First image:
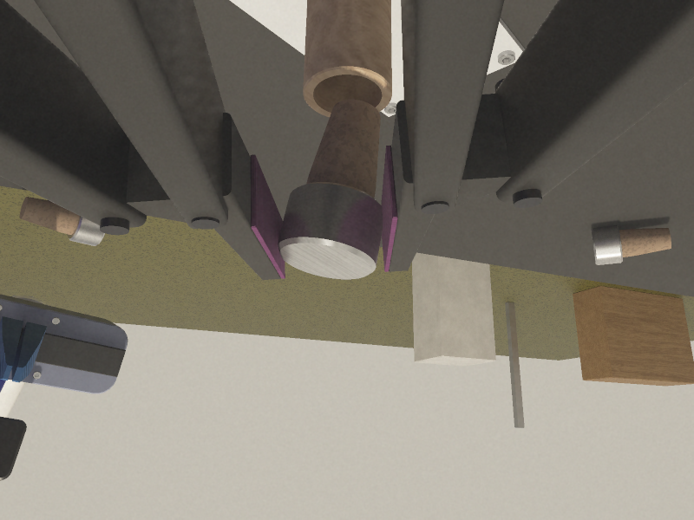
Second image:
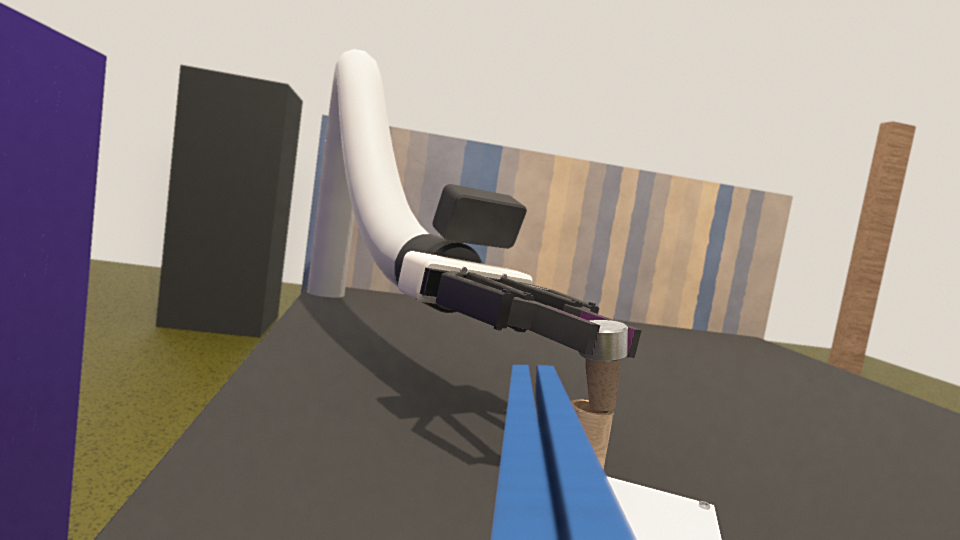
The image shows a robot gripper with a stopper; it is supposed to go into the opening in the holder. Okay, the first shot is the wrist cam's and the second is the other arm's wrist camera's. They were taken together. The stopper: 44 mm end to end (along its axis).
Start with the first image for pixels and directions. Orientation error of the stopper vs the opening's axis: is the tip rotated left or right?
right

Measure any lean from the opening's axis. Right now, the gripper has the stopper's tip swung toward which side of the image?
Right

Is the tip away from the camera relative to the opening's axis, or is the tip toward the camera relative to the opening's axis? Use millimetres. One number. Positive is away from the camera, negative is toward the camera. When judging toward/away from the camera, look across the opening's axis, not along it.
+5.2

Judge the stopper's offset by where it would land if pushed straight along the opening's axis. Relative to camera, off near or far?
Far

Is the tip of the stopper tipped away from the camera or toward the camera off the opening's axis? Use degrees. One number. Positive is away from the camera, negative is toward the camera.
+3

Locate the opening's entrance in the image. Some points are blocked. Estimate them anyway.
(347, 96)

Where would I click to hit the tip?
(356, 115)

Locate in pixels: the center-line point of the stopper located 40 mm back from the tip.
(328, 249)

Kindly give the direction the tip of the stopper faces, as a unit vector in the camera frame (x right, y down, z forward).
[0.18, -0.92, 0.35]

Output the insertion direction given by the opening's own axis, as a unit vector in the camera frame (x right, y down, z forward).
[0.02, -0.95, 0.31]

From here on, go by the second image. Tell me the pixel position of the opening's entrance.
(591, 407)

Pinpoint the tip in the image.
(602, 406)

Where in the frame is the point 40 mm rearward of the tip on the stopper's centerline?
(603, 331)

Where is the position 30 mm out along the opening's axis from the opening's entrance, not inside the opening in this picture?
(600, 352)

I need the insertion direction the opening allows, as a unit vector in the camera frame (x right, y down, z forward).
[-0.15, 0.98, 0.10]

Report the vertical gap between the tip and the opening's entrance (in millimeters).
2.4 mm

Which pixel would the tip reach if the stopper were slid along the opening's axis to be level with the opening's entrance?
(601, 410)

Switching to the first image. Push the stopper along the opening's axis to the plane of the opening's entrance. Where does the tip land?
(356, 107)

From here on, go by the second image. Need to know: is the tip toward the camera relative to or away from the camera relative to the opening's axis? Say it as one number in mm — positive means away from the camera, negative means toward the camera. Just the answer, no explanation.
-1.7

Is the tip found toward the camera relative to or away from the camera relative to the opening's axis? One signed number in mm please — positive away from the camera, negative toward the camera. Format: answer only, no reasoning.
-1.7
